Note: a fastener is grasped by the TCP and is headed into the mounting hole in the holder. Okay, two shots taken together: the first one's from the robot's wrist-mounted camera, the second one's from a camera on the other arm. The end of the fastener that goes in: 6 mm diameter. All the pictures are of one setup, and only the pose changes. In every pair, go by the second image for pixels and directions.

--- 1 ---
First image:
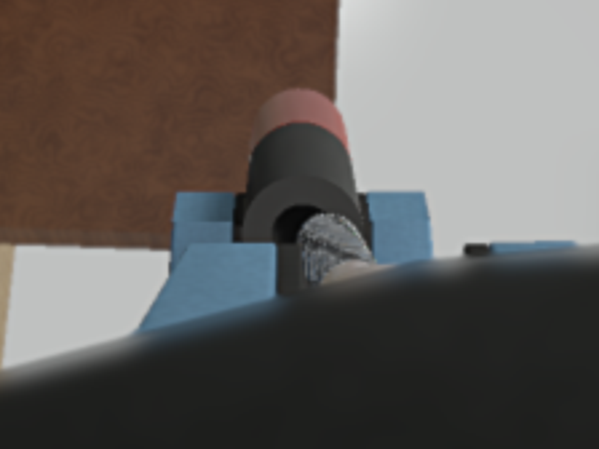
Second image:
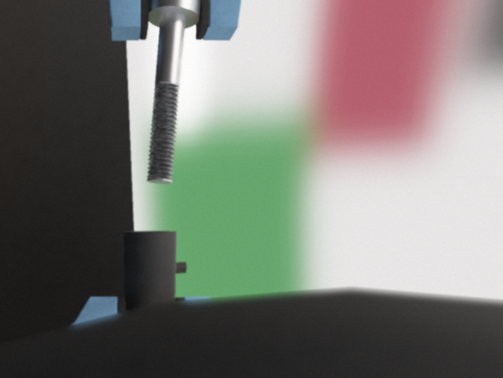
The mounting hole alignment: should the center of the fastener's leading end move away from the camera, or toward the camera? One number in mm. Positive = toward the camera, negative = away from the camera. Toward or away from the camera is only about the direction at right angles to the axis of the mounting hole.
2.2
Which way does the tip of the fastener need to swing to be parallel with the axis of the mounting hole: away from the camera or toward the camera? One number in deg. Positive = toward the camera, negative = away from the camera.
-5
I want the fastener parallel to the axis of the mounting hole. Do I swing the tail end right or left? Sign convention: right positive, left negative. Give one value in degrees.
-4
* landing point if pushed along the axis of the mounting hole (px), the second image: (158, 231)
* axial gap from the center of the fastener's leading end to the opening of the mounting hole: 11.1 mm

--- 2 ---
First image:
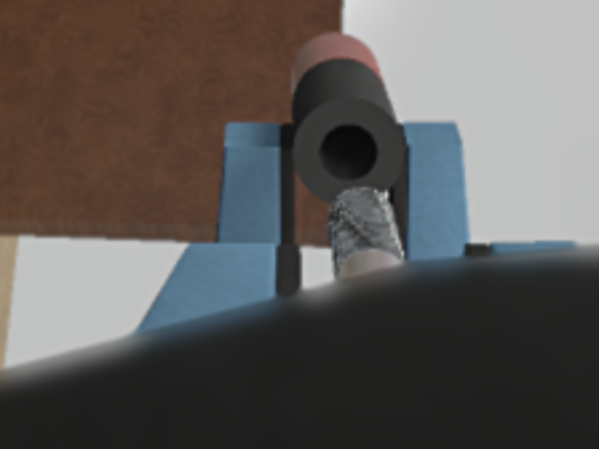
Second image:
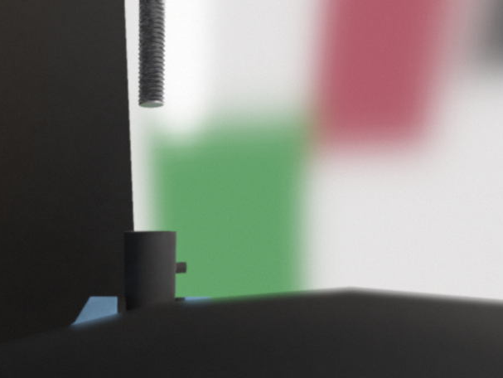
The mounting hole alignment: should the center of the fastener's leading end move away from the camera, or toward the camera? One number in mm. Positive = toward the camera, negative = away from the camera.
0.0
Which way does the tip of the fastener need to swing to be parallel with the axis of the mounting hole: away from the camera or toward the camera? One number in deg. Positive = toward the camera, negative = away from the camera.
0
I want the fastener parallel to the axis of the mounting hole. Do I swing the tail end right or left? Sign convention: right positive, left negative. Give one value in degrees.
0
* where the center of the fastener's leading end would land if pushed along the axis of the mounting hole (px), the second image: (150, 231)
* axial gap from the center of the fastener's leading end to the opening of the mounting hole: 27.2 mm

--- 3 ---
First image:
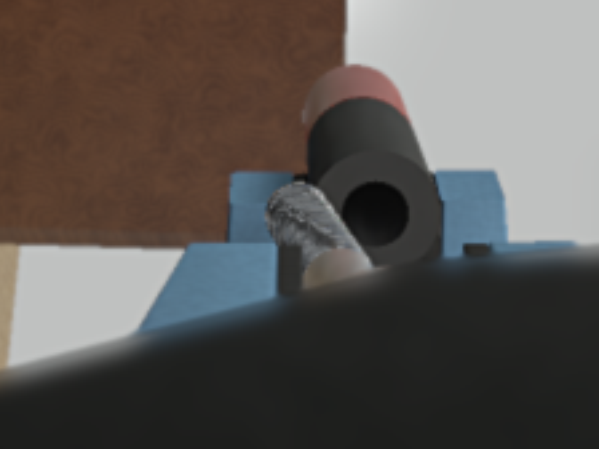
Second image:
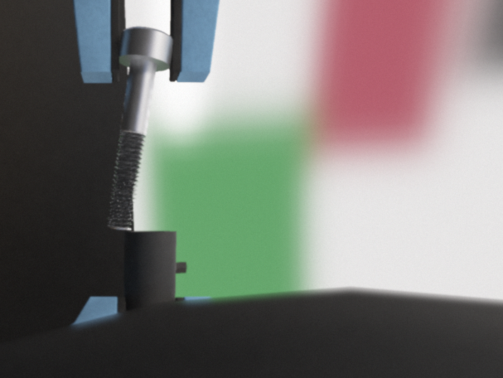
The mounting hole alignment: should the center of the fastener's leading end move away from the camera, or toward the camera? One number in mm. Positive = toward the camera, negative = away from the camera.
0.1
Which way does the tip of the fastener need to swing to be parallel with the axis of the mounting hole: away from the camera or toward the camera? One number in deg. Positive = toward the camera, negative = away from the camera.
1
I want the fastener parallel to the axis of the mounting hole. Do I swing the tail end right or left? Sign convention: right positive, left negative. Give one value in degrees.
-9
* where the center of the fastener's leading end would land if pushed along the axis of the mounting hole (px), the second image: (118, 231)
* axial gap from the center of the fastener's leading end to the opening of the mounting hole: 0.6 mm

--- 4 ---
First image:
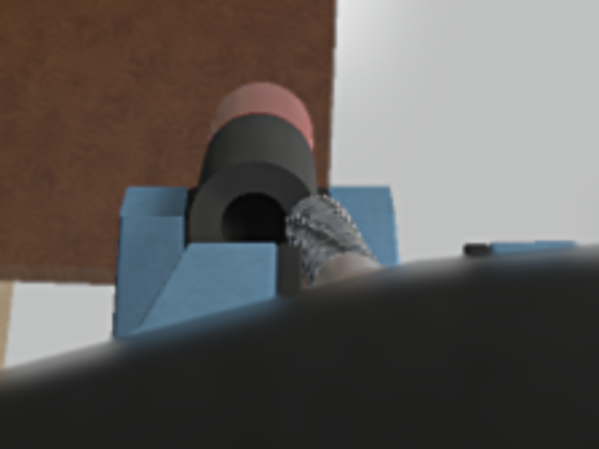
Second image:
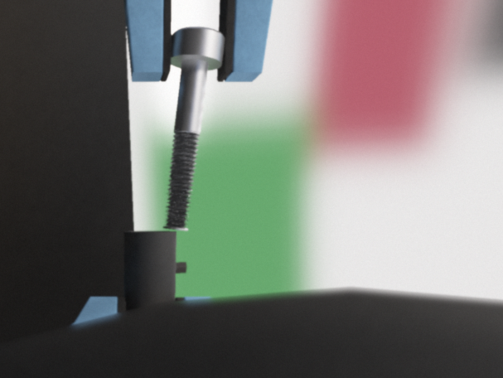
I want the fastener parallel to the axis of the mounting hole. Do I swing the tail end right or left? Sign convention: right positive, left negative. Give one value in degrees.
-6
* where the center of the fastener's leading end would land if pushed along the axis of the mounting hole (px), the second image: (175, 231)
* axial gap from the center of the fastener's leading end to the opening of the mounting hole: 0.4 mm
